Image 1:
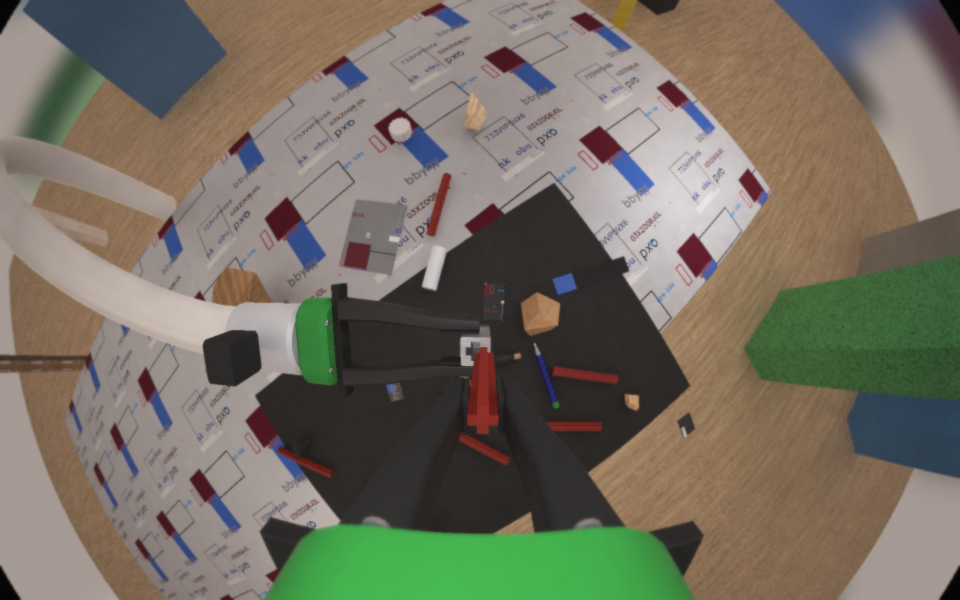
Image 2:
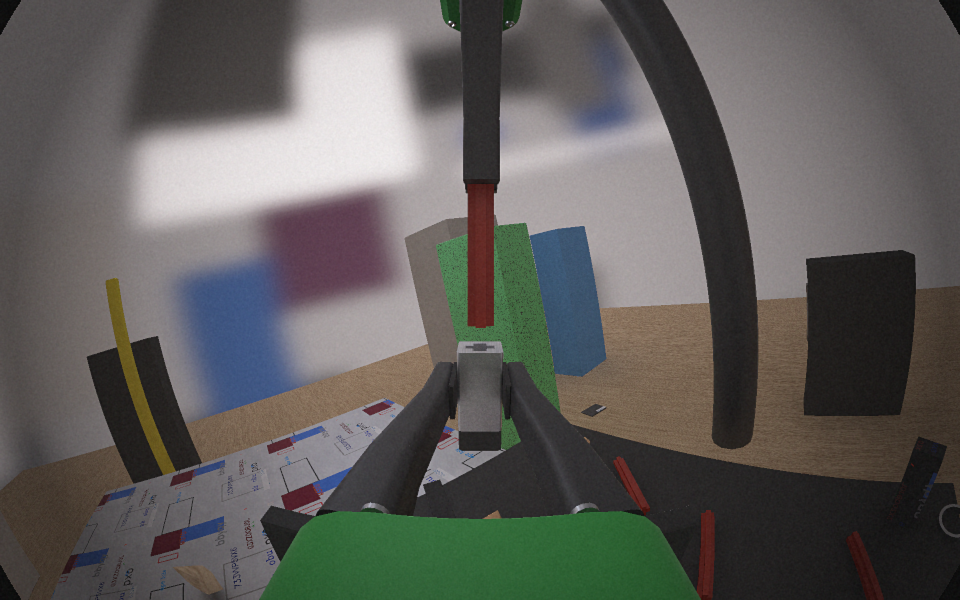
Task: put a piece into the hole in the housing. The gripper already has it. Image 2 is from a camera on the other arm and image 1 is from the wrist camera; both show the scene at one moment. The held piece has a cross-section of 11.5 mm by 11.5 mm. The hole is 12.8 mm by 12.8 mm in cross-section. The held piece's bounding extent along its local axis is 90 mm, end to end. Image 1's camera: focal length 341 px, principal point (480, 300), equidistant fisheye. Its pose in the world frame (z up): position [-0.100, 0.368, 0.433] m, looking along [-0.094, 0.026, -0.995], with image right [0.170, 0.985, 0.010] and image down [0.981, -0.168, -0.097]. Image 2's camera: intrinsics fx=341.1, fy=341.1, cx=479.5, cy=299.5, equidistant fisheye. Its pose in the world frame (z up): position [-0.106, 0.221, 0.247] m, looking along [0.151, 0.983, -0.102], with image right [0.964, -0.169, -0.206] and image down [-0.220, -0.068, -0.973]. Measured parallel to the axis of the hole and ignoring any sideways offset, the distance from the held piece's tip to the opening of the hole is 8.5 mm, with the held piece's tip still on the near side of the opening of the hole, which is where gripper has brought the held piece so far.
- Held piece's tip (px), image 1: (483, 355)
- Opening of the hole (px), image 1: (475, 351)
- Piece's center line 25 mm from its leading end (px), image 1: (483, 367)
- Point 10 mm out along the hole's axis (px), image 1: (475, 355)
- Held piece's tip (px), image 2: (480, 325)
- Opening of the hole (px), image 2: (480, 346)
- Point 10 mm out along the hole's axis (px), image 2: (480, 324)
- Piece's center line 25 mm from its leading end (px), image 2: (480, 269)
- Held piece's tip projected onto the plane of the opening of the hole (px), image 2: (480, 343)
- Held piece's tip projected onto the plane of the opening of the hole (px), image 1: (483, 352)
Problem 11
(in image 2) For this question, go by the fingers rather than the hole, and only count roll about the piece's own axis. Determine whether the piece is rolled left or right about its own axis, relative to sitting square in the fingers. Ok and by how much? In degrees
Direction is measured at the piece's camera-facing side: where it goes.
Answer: 0.0 deg
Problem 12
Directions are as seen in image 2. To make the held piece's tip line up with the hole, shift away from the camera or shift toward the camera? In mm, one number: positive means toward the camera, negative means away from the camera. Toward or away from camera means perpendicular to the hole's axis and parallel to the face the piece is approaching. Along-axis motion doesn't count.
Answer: +5.5
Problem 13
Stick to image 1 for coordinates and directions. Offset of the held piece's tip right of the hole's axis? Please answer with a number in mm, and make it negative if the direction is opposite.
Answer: +5.5
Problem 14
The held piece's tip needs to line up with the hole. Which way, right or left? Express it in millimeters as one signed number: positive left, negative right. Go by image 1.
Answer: +5.5
